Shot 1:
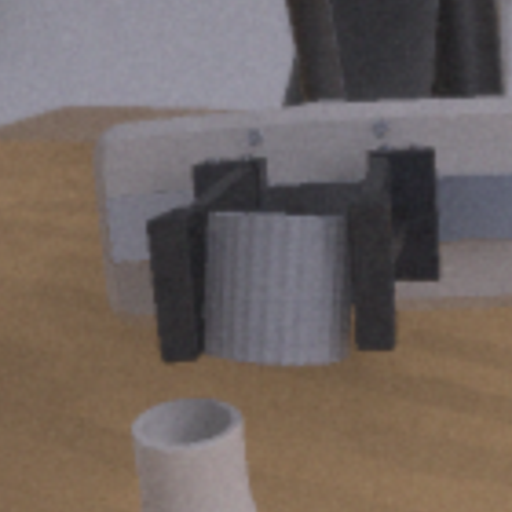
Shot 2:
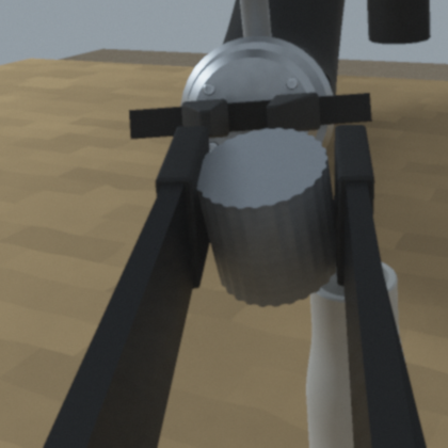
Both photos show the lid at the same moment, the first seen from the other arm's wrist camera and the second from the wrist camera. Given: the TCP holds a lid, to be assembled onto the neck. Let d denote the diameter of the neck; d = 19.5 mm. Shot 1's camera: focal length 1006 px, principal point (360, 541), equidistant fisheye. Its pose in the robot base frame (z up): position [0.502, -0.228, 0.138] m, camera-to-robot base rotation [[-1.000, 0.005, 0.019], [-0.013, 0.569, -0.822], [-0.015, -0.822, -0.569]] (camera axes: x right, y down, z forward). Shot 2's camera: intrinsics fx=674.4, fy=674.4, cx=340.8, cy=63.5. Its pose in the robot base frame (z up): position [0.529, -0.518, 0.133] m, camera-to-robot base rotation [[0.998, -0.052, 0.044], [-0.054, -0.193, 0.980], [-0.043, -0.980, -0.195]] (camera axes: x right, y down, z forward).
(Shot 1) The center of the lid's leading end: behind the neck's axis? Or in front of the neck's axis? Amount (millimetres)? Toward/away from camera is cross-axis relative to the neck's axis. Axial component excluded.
Behind, 4.9 mm
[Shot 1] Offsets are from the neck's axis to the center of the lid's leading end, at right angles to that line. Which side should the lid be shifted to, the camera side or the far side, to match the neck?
The camera side, 4.9 mm.
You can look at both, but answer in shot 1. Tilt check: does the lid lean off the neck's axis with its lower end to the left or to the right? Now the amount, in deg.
Left, 7°
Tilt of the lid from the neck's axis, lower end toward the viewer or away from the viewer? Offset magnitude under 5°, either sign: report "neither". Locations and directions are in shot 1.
Toward
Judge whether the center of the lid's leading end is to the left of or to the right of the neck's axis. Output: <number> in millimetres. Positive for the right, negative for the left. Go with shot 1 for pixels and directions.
16.4
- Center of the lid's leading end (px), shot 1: (275, 352)
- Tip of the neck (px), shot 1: (186, 421)
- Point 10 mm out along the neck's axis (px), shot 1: (180, 369)
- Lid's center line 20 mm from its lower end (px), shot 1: (281, 238)
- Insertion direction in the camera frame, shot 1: [0.02, 0.82, 0.57]
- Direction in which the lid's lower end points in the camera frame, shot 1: [-0.07, 0.94, 0.32]
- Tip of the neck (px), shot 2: (353, 277)
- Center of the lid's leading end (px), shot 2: (279, 259)
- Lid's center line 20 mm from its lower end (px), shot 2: (264, 181)
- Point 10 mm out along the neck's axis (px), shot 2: (351, 235)
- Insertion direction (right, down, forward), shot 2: [0.04, 0.98, 0.20]
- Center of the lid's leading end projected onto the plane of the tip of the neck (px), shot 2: (282, 300)
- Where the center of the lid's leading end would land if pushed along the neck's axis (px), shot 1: (278, 400)
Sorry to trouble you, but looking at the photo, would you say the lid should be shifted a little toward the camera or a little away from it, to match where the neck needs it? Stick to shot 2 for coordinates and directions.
away
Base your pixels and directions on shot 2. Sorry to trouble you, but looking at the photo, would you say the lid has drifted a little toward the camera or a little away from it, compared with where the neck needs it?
toward
